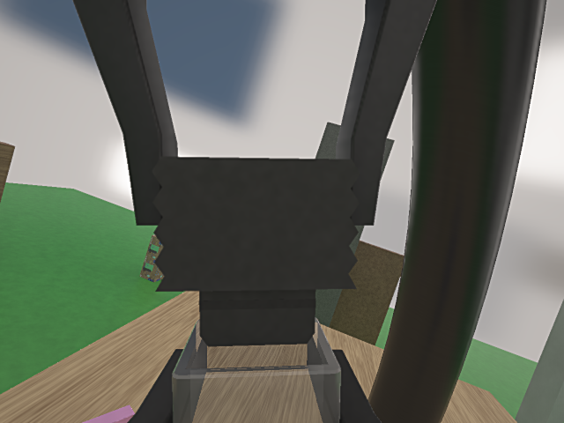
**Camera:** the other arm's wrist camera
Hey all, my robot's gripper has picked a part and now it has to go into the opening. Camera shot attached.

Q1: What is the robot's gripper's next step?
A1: It's lined up and straight, so slide it straight in.
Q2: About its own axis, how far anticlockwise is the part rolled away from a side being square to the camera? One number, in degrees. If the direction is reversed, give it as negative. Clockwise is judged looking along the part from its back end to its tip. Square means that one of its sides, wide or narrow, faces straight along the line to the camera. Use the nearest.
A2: 0
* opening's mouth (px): [257, 339]
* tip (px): [257, 329]
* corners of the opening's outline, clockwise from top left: [206, 322], [307, 320], [324, 362], [190, 366]
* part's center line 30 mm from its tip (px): [258, 191]
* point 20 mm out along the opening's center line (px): [258, 249]
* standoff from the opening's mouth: 2.4 mm
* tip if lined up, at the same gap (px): [257, 329]
